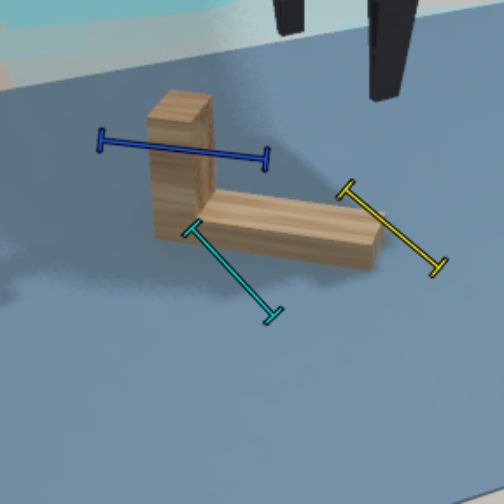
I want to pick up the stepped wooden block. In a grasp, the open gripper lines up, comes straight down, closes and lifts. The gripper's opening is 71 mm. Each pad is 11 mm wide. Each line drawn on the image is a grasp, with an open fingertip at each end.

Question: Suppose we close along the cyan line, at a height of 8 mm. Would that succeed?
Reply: No.
